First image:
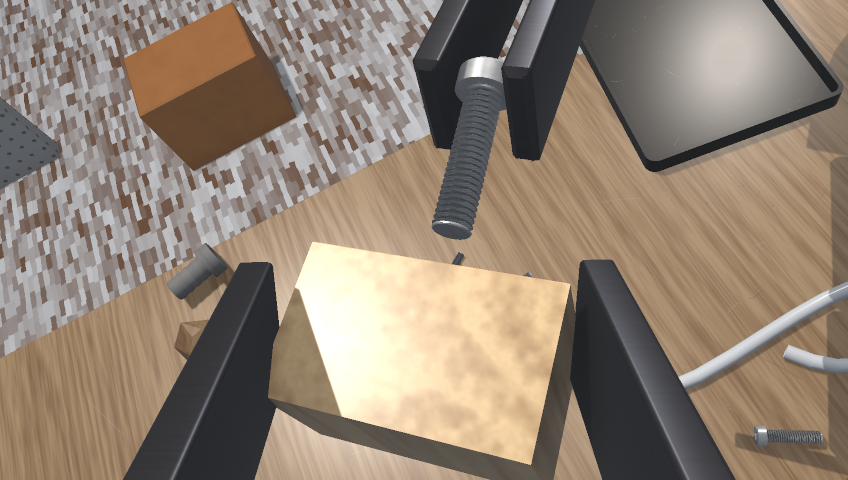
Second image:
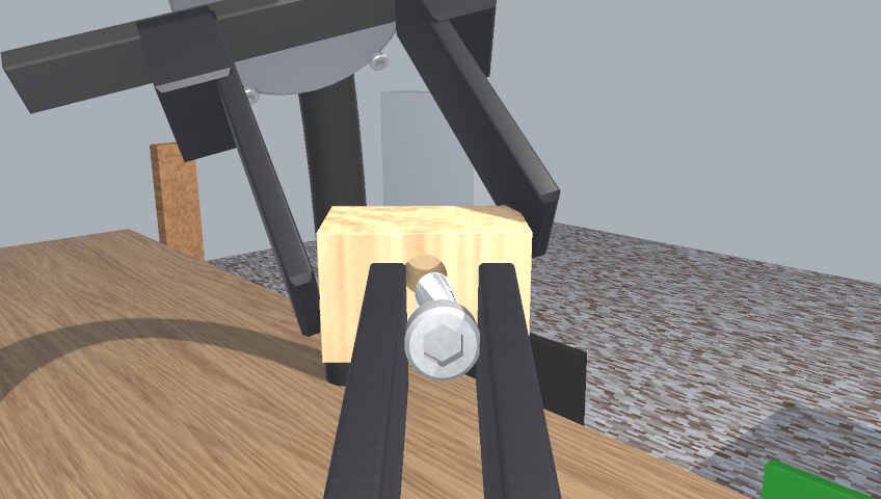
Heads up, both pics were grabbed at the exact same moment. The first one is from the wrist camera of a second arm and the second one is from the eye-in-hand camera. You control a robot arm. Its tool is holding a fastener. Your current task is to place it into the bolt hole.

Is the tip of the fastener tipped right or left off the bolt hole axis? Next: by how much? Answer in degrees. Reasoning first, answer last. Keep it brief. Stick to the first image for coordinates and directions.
Tip at [450, 231]
20 mm back along its center line: [480, 111]
If it were straight, that would be at [485, 117]
The difference has a component of 6.3 px left
At about 6.58 px/mm, that's 6.3 / 6.58 = 1.0 mm
Its tail end leans asin(1.0 / 20) = 3° that way, so its tip points right
So: 3° right
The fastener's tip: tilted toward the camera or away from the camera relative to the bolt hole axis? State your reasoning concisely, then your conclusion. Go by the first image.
Tip at [450, 231]
20 mm back along its center line: [480, 111]
If it were straight, that would be at [485, 117]
The difference has a component of 4.3 px toward the camera
At about 3.72 px/mm, that's 4.3 / 3.72 = 1.2 mm
Its tail end leans asin(1.2 / 20) = 3° that way, so its tip points away from the camera
So: Away
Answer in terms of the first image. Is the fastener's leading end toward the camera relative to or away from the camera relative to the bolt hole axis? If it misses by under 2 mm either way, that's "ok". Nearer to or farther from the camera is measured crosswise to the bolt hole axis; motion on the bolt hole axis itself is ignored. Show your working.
The first image: tip at [450, 231], bolt hole at [445, 283]
The second image: tip at [434, 290], bolt hole at [424, 276]
Let g be the gap along the axis, d the offset away from the first image's camera, and s the offset to the right in the first image
s ≈ -1.4 mm
In the first image it looks 7.2 mm out along the axis: 0.94 g - 0.34 d = 7.2
In the second image it looks 2.2 mm out along the axis: 0.29 g + 0.9 d + 0.31 s = 2.2
Solving: g = 7.8 mm, d = 0.4 mm
So: ok
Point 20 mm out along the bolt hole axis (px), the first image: [481, 161]
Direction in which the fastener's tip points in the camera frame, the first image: [-0.23, 0.91, -0.34]
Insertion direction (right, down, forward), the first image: [-0.28, 0.88, -0.39]
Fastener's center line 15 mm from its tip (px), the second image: [438, 317]
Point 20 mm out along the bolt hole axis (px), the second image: [424, 318]
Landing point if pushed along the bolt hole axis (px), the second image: [433, 275]
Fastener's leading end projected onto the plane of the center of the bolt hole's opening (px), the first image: [435, 281]
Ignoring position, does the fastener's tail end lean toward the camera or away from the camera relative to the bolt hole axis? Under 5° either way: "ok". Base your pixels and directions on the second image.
ok
